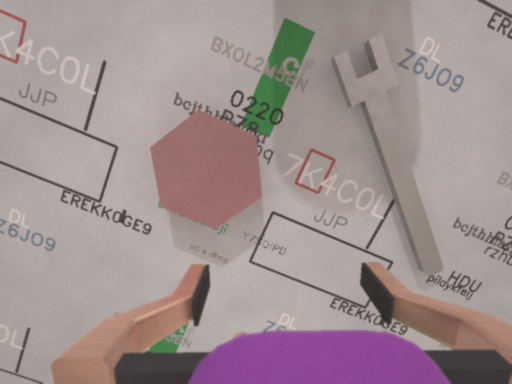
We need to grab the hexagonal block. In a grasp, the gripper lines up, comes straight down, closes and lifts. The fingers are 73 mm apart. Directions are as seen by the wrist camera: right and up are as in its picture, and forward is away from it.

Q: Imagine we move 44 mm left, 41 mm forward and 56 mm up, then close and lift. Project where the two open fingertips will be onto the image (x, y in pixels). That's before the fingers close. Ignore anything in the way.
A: (152, 167) and (266, 165)

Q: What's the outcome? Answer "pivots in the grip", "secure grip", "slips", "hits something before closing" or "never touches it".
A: secure grip
